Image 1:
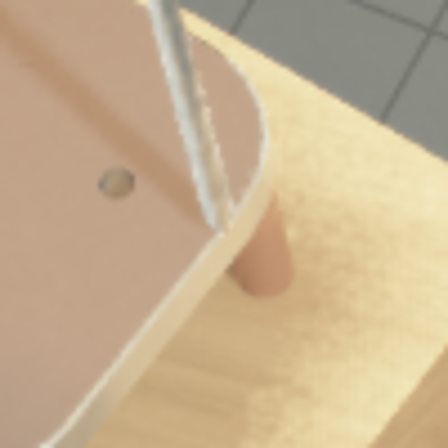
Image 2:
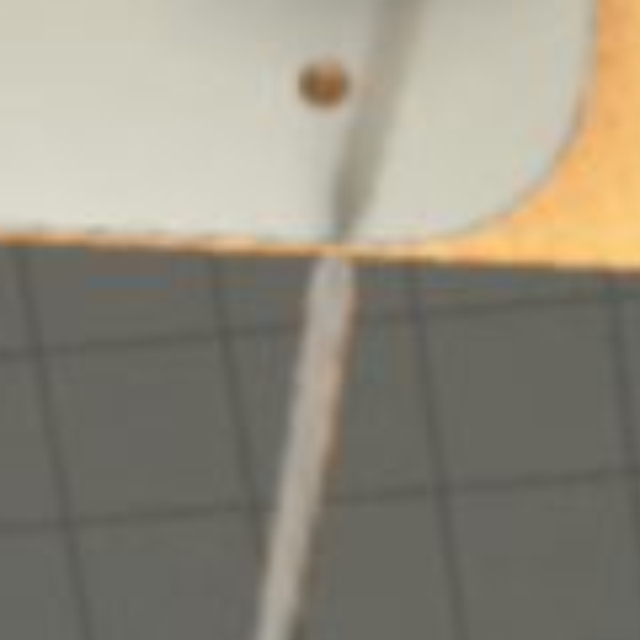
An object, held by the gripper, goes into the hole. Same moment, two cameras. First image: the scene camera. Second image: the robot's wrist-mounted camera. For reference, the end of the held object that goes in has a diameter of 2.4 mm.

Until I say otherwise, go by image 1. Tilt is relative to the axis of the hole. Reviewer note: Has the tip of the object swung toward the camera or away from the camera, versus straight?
The tip has swung 2° away from the camera.
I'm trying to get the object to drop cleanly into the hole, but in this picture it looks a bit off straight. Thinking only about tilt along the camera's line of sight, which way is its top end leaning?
Toward the camera
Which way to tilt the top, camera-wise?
Away from the camera.
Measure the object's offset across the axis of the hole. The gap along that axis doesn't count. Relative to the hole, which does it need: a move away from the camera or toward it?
away
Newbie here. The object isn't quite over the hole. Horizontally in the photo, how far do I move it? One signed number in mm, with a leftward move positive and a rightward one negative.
+7.4 mm
